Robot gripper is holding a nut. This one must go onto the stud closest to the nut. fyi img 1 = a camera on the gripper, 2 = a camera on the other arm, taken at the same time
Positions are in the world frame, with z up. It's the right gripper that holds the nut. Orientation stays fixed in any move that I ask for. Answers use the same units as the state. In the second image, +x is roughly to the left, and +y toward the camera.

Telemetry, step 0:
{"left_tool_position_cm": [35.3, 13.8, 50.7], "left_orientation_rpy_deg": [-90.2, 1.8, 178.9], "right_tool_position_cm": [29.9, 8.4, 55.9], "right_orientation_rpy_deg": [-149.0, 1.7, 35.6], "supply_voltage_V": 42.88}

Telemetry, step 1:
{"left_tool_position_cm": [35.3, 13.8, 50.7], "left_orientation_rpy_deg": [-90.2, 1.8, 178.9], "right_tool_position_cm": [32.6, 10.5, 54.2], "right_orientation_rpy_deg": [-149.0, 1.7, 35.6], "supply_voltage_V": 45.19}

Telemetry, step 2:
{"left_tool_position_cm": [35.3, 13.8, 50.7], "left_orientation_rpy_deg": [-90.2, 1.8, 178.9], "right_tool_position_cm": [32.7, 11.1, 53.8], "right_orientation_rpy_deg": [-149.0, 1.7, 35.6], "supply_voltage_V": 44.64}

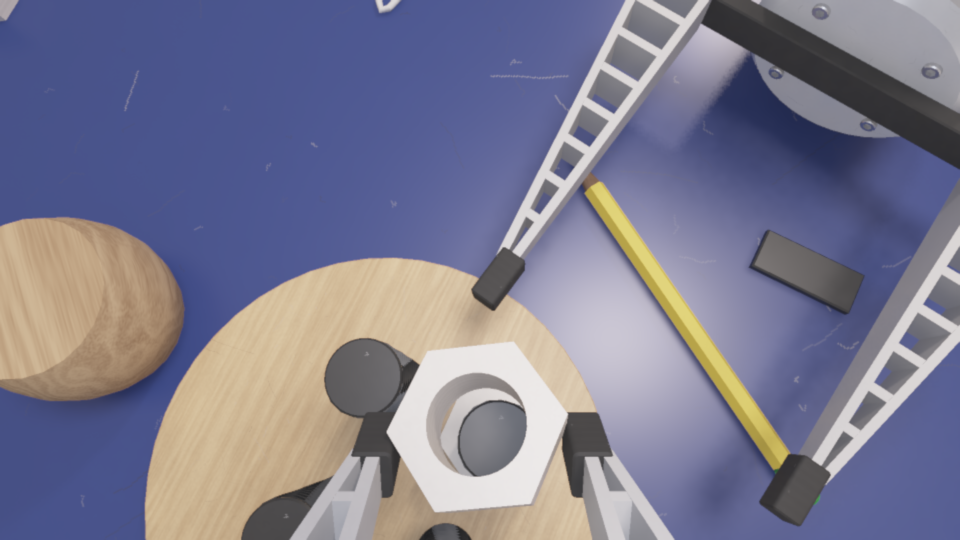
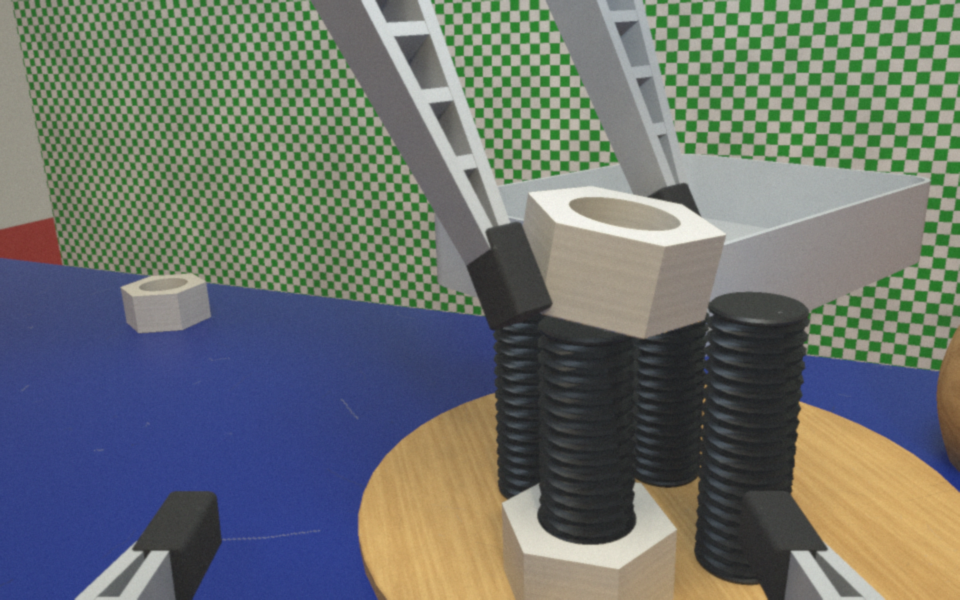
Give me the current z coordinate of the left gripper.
50.7
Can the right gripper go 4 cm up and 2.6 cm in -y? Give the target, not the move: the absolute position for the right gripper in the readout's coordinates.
[32.7, 8.5, 57.8]
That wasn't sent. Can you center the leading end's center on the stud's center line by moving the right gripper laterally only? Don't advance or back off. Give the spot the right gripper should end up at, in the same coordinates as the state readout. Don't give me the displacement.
[33.0, 11.1, 53.8]
